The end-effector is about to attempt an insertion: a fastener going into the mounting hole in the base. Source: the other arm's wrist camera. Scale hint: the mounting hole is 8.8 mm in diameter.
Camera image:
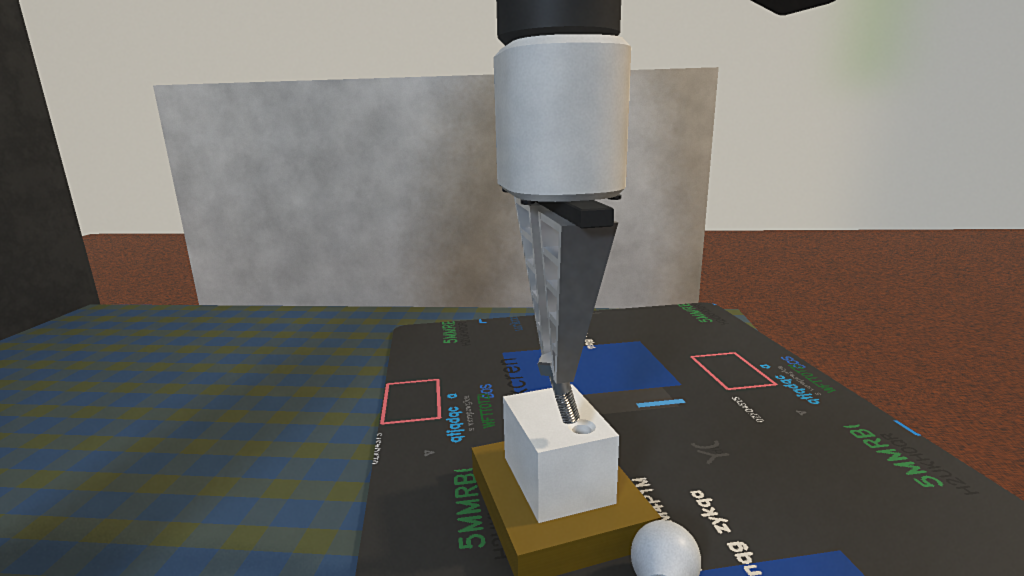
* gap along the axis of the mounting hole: 10 mm

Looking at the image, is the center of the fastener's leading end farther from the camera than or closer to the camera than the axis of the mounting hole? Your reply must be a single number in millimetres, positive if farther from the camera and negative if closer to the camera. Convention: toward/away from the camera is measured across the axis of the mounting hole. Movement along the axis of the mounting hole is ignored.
-11
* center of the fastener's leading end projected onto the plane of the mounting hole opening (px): [571, 439]

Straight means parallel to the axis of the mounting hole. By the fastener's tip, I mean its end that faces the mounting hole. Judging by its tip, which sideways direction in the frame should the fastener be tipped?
Left

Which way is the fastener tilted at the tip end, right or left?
Right
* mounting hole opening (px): [581, 426]
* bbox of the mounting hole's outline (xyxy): [572, 421, 591, 431]
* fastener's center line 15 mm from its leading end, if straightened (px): [571, 388]
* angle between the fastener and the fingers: 15 degrees
